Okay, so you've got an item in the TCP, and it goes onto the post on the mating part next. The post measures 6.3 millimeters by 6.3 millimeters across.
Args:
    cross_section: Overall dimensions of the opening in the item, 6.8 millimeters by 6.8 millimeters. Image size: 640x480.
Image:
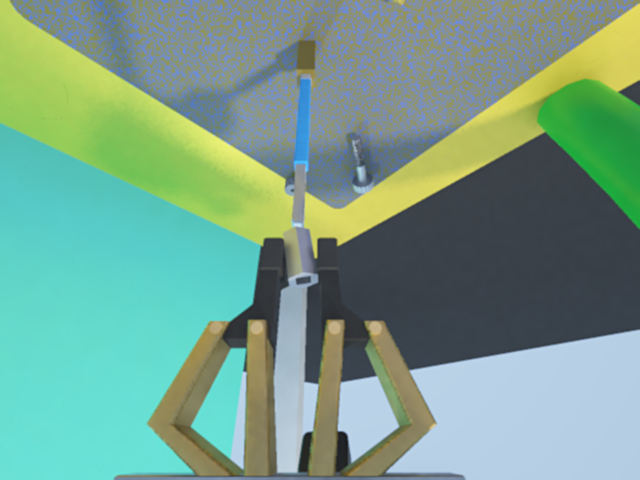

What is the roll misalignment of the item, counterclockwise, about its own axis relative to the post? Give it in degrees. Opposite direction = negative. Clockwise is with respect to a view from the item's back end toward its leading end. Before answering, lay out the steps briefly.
Across its leading end, its midline runs from (283, 236) to (309, 233)
Matched to the post, that would run from (283, 236) to (309, 233)
So it's rolled about 0°
Answer: 0
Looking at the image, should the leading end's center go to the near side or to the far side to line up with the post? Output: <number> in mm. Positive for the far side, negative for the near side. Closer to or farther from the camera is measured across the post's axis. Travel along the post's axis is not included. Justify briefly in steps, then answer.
Leading end at (296, 234), post at (297, 226)
Gap along the axis ≈ 12.2 mm
Pushed straight on, it lands at (297, 215)
Its miss has a component of 10.3 px to the near side
Scale that way ≈ 1.19 px/mm
Offset = 10.3 / 1.19 = 8.7 mm
Answer: 8.7
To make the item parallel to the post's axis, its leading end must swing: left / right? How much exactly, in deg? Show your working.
Leading end at (296, 234)
20 mm back along its center line: (301, 270)
If it were straight, that would be at (294, 270)
The difference has a component of 7.4 px right
At about 2.22 px/mm, that's 7.4 / 2.22 = 3.3 mm
Its back end leans asin(3.3 / 20) = 9° that way, so its leading end points left
Answer: Right, 9°
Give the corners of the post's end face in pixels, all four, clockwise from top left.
(292, 222), (302, 222), (302, 228), (293, 228)
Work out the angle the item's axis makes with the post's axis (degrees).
10°
